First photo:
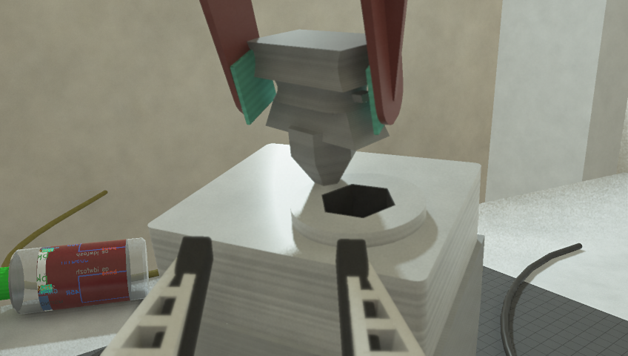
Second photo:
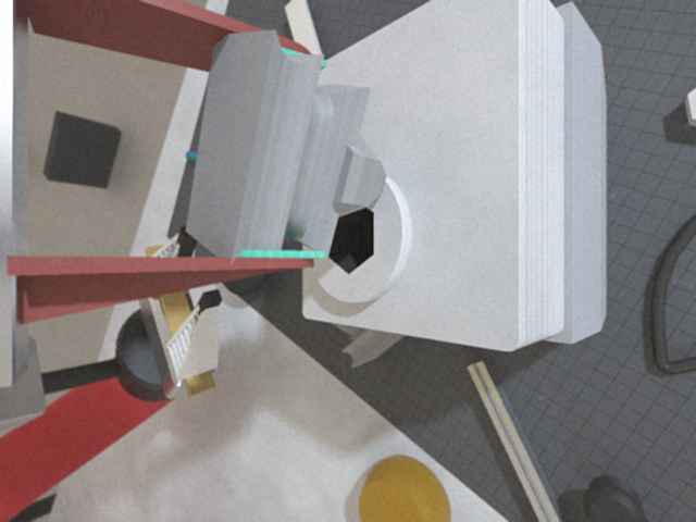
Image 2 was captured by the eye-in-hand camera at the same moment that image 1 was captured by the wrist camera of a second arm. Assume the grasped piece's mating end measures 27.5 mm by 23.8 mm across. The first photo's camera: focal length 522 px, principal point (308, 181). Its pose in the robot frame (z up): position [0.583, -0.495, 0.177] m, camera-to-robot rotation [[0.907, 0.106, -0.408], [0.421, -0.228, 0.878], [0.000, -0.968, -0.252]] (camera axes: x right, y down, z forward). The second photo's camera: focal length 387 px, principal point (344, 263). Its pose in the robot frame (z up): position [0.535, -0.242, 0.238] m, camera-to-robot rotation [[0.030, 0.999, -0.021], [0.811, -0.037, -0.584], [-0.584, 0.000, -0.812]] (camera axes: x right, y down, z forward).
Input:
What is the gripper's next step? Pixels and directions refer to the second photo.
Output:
Roll the grasped piece 21° anticlockwise, as seen from its back end. Move the grasped piece 19.8 mm toward the bottom of the picture and 8.9 mm away from the viewer. Then slide it straight in.
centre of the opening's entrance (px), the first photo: (357, 199)
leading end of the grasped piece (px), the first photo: (327, 180)
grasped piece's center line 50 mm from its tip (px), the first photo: (317, 52)
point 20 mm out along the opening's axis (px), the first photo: (354, 148)
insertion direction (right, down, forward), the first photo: [0.08, 0.91, 0.40]
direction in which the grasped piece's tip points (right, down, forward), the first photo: [0.08, 0.91, 0.40]
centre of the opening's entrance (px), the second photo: (348, 235)
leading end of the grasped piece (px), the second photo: (374, 181)
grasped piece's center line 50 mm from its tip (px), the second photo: (241, 151)
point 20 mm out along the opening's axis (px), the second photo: (305, 232)
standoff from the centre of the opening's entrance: 0.2 mm
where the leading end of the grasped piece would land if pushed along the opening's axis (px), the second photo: (374, 181)
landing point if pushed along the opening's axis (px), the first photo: (327, 180)
